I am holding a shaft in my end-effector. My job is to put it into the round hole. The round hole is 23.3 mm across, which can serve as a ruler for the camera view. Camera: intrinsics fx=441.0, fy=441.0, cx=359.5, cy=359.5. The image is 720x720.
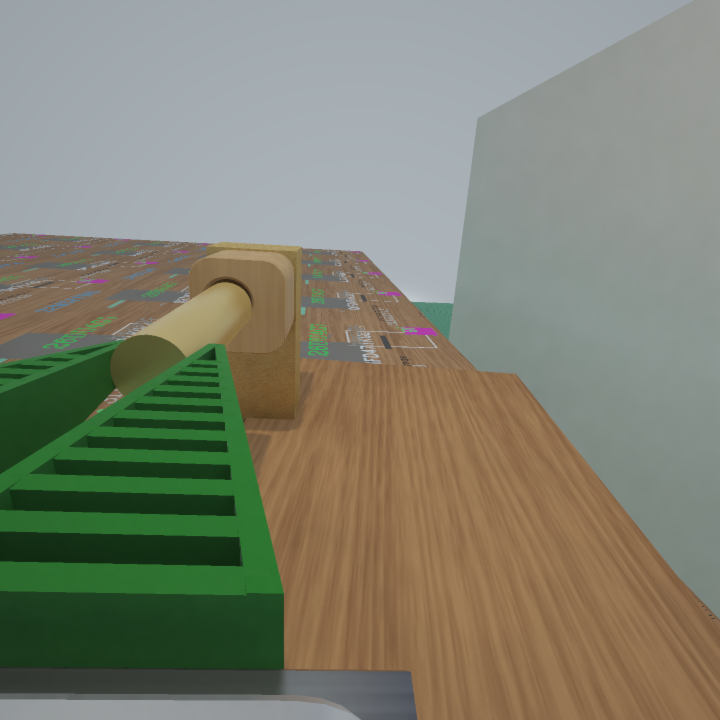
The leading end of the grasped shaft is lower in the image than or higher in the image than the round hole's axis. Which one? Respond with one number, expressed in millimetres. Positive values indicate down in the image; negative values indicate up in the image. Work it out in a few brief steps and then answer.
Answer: Tip at (227, 306), round hole at (227, 303)
Gap along the axis ≈ 16.5 mm
Pushed straight in, it lands at (235, 299)
Its miss has a component of 3.9 px up in the image
Scale that way ≈ 2.04 px/mm
Offset = 3.9 / 2.04 = 1.9 mm
Final answer: -1.9

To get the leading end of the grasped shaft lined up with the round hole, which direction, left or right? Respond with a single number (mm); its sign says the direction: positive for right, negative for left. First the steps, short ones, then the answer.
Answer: Tip at (227, 306), round hole at (227, 303)
Gap along the axis ≈ 16.5 mm
Pushed straight in, it lands at (235, 299)
Its miss has a component of 8.3 px right
Scale that way ≈ 2.07 px/mm
Offset = 8.3 / 2.07 = 4.0 mm
Final answer: -4.0

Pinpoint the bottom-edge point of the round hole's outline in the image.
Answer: (230, 326)

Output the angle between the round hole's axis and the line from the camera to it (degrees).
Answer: 19°

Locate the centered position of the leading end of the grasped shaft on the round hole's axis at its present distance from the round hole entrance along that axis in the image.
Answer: (218, 310)
